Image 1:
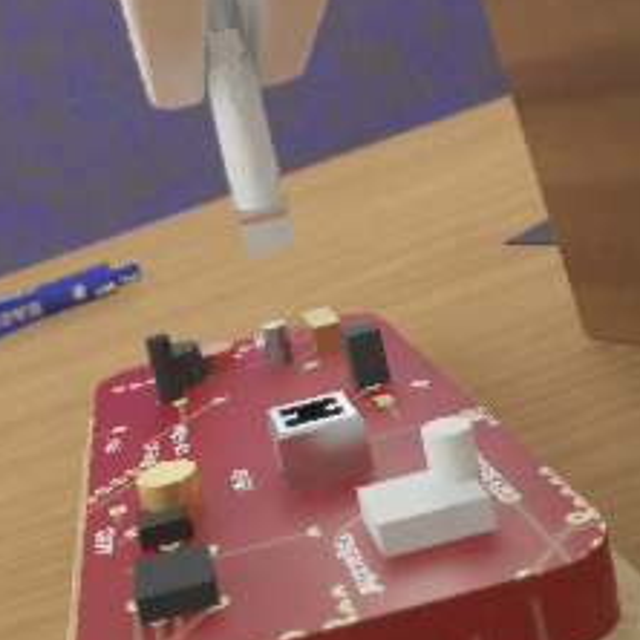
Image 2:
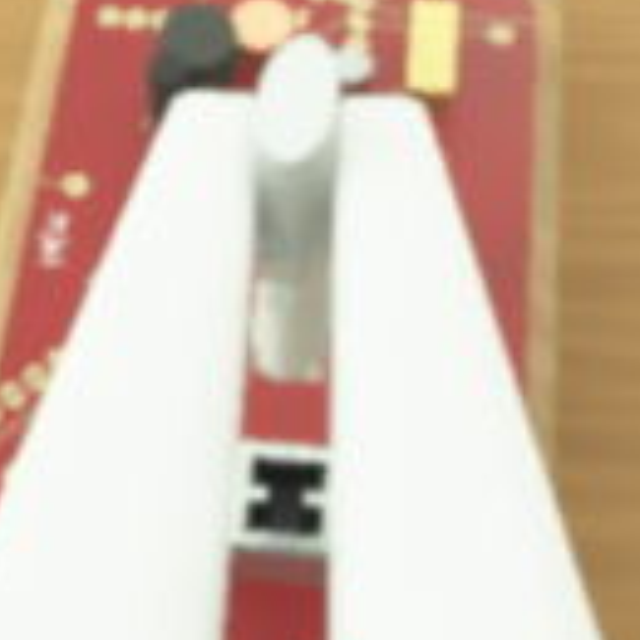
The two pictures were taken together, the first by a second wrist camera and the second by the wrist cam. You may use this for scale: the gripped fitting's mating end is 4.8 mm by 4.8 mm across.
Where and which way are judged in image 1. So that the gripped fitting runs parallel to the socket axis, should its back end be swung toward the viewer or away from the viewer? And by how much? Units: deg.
0°
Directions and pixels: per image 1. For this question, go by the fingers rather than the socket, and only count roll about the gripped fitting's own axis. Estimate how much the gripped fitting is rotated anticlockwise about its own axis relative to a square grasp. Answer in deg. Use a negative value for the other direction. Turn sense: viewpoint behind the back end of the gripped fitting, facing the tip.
-8
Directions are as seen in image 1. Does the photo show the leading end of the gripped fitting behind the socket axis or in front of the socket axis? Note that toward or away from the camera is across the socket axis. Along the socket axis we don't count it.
Behind
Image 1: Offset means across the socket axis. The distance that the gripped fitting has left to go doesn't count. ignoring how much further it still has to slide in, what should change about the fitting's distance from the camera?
make it closer
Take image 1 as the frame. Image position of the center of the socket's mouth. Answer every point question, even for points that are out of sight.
(311, 411)
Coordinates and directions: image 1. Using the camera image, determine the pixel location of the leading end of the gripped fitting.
(270, 246)
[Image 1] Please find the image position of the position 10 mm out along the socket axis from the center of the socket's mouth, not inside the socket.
(288, 314)
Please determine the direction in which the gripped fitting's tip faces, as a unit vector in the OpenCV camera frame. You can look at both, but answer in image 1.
[0.23, 0.96, 0.13]
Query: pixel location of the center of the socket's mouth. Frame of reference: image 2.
(286, 495)
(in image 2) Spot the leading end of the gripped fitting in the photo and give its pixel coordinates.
(293, 346)
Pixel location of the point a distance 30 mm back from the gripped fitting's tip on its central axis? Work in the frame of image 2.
(297, 103)
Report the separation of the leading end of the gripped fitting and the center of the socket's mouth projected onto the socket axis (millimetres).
16 mm
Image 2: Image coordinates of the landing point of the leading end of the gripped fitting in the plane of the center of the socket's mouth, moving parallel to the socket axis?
(292, 449)
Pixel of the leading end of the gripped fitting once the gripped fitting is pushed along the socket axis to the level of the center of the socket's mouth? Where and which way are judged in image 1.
(306, 400)
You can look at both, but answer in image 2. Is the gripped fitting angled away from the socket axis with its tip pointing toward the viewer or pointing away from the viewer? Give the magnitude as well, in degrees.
0°
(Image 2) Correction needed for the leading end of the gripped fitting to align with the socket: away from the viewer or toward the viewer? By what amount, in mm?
Toward, 4 mm
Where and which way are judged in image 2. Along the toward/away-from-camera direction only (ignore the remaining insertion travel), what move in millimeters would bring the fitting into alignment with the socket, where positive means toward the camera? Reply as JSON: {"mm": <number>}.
{"mm": 4}
